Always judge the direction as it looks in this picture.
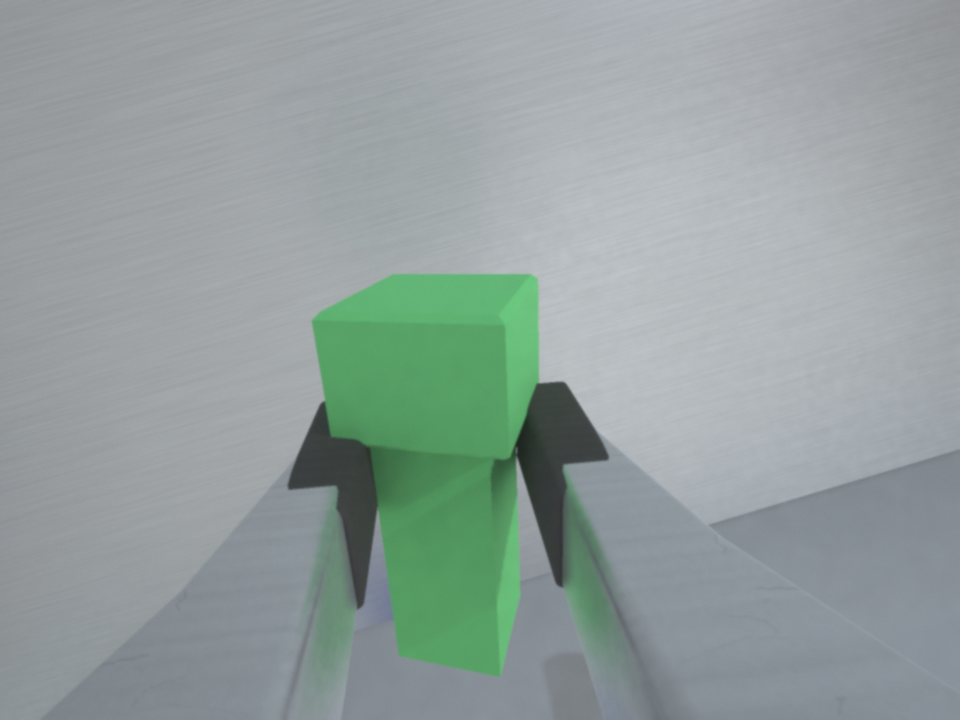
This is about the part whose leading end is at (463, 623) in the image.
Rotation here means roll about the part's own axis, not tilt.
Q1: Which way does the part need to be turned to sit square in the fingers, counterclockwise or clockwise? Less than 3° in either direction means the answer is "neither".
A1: counterclockwise
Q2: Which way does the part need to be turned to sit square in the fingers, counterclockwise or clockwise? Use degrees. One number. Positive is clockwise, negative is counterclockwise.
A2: -20
